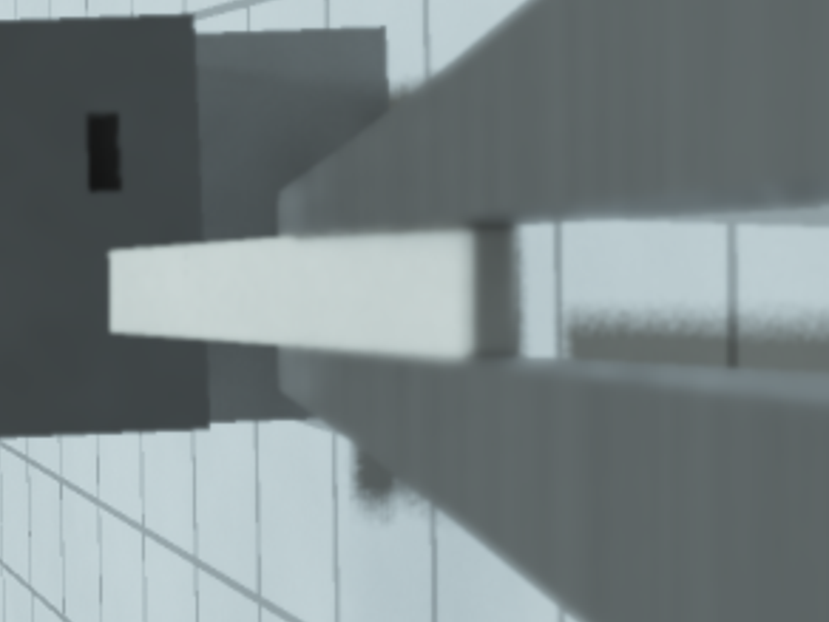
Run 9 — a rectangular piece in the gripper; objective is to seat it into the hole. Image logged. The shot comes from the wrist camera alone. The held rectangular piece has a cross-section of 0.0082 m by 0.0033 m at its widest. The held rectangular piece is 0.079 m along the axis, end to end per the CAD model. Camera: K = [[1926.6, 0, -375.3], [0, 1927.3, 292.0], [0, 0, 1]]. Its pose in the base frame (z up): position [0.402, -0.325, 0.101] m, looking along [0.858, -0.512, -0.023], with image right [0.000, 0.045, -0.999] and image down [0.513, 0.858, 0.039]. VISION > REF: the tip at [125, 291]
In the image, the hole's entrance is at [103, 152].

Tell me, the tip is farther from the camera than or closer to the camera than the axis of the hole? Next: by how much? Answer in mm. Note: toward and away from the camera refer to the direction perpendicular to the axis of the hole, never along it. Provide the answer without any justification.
closer, 2 mm
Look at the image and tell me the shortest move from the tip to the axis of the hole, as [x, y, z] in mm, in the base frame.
[-7.6, -12.7, -0.8]
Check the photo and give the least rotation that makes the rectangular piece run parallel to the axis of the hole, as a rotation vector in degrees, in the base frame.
[0, 0, 0]
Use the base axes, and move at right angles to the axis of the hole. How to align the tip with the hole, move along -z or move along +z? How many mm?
-z, 1 mm
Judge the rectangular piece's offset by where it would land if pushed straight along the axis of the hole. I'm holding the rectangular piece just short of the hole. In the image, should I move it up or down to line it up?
up
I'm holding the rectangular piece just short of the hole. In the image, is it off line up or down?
down
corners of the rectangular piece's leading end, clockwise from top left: [110, 253], [139, 253], [139, 329], [111, 329]
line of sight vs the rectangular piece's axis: 16°
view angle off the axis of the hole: 16°
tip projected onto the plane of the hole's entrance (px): [101, 291]
